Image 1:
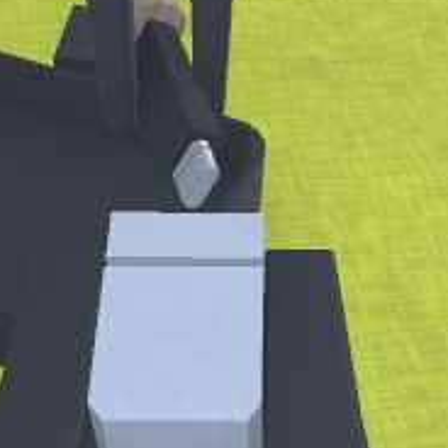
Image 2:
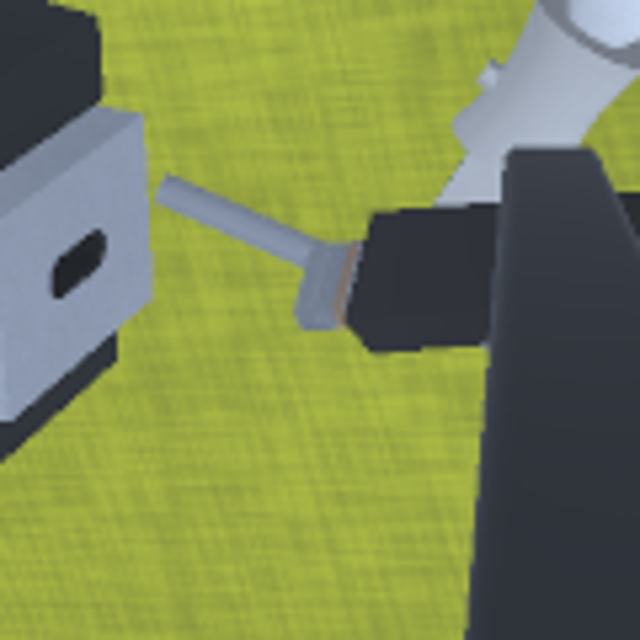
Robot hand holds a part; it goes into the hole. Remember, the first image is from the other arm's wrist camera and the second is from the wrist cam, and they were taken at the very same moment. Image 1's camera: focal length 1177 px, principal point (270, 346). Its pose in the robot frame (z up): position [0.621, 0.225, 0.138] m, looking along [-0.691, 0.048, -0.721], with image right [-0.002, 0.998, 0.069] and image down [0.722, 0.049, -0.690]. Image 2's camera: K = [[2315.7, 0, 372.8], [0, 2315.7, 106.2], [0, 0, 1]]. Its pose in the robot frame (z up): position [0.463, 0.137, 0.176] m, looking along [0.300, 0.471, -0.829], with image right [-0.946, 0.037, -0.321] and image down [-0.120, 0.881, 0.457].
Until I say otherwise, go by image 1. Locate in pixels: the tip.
(201, 188)
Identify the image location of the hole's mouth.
(193, 275)
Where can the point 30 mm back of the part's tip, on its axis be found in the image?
(144, 35)
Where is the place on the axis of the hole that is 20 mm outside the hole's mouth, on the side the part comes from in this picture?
(202, 145)
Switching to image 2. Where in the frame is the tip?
(309, 287)
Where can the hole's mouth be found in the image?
(78, 263)
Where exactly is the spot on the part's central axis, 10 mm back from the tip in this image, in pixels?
(437, 277)
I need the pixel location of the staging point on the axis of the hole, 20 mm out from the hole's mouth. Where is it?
(332, 323)
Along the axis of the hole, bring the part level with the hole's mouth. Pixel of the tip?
(104, 241)
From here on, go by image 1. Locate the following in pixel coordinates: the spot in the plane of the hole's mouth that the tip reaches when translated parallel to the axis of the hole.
(194, 297)
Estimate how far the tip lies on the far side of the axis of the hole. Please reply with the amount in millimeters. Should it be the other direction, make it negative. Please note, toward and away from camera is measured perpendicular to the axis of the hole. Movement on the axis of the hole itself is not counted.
+3.5
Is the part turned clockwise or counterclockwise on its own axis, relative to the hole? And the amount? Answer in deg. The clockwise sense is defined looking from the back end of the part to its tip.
Counterclockwise, 31°
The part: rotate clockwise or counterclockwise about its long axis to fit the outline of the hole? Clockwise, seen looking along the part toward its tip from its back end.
Clockwise
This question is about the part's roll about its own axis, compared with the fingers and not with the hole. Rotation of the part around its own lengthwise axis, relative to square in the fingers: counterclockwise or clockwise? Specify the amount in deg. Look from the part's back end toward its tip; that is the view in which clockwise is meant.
Counterclockwise, 31°
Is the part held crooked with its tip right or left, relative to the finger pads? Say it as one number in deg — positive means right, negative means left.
+17
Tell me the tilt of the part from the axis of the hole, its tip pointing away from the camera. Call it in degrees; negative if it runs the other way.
-3
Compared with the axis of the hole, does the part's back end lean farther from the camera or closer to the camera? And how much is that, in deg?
Farther, 3°
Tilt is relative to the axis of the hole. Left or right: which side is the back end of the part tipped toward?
Left
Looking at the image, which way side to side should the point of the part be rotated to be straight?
Left
